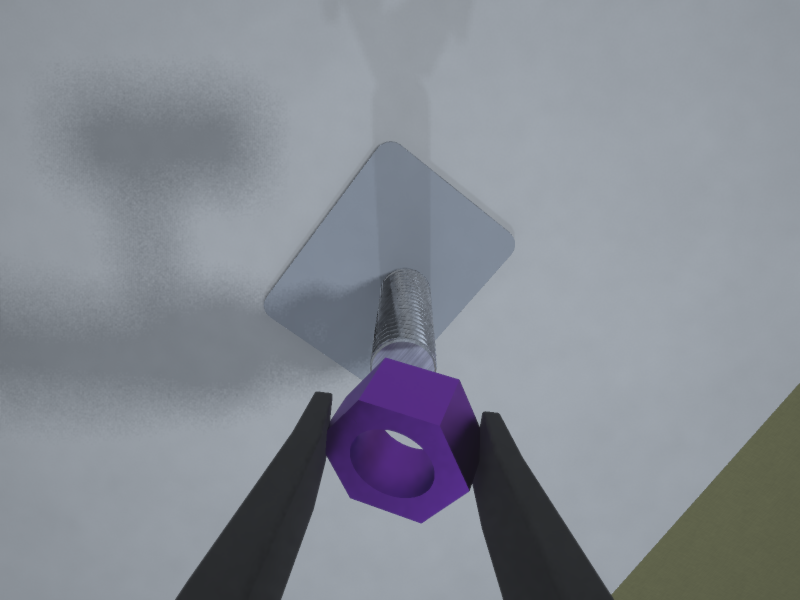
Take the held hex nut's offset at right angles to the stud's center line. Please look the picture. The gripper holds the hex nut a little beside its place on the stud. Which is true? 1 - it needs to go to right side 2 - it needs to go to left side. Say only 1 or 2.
2

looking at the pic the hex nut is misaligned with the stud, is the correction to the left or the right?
to the left

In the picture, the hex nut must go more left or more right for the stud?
More left

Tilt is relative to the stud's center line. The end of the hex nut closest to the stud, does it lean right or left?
It leans right.

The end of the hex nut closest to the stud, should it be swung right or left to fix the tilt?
It should be swung left.

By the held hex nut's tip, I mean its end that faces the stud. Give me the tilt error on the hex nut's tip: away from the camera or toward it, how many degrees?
Toward the camera, 9°
